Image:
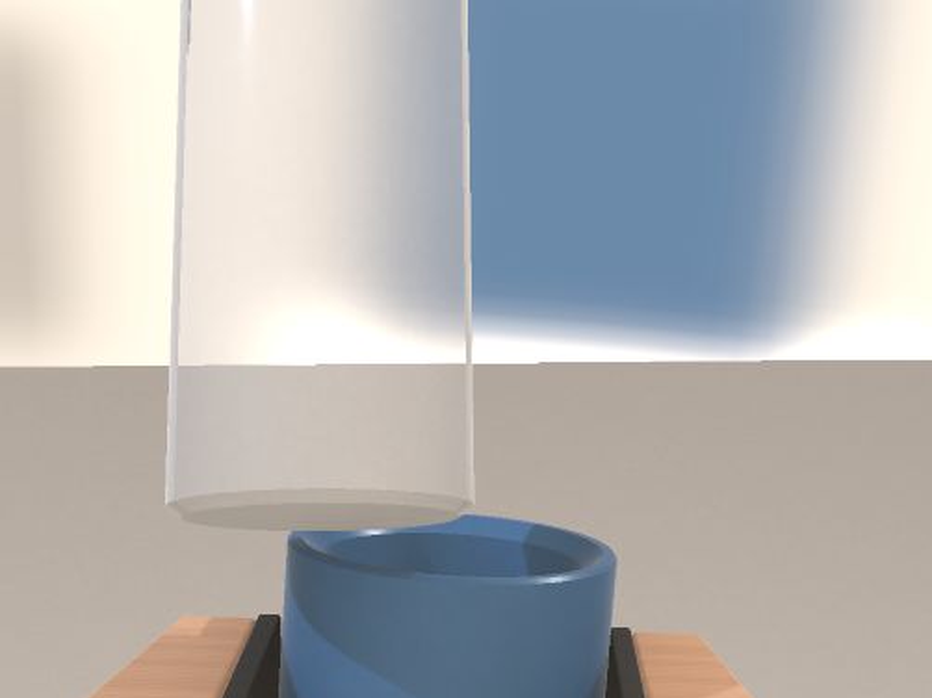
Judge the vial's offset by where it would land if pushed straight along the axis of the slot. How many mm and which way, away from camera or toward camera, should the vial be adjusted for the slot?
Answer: 16 mm away from the camera.
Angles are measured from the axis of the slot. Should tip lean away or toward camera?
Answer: away
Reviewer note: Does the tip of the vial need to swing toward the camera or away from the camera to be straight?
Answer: The tip needs to swing 17° away from the camera.
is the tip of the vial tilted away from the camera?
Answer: no
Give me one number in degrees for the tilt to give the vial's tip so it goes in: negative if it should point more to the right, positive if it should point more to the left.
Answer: +4°
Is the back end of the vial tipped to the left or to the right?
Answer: left
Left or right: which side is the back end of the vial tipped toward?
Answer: Left
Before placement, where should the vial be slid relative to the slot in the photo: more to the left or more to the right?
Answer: It should be slid more to the right.
